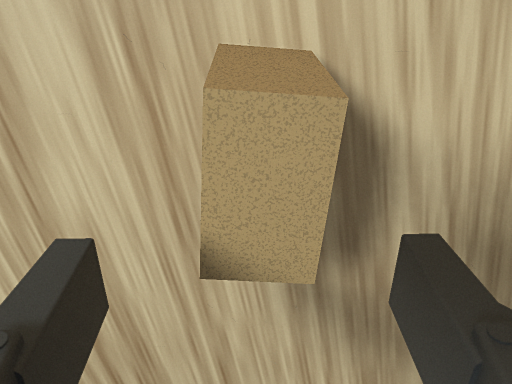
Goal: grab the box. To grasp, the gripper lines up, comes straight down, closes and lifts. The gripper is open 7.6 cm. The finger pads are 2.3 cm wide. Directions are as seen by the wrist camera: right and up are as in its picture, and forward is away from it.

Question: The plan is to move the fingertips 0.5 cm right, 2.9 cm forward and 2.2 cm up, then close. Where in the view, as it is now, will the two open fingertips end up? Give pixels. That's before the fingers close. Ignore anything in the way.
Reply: (150, 190) and (381, 187)

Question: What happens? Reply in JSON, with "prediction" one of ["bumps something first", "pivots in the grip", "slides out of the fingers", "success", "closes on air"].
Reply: {"prediction": "slides out of the fingers"}
